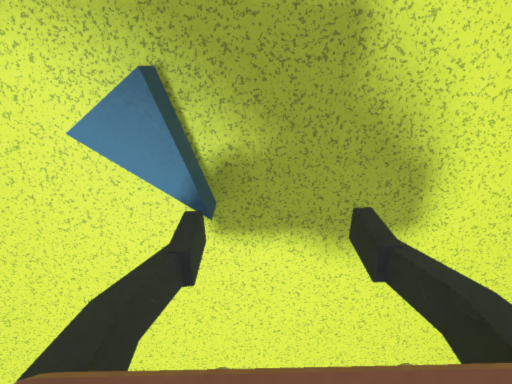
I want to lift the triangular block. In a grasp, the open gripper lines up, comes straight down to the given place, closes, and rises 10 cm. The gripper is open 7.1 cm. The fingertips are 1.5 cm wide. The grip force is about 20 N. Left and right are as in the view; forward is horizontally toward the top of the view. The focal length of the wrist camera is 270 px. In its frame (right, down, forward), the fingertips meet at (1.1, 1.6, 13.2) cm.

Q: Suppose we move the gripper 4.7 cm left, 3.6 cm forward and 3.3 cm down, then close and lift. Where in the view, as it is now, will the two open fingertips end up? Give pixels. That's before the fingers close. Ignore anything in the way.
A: (122, 137) and (253, 134)

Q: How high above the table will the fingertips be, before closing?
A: -0.3 cm

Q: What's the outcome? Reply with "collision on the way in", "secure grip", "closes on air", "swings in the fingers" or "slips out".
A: collision on the way in
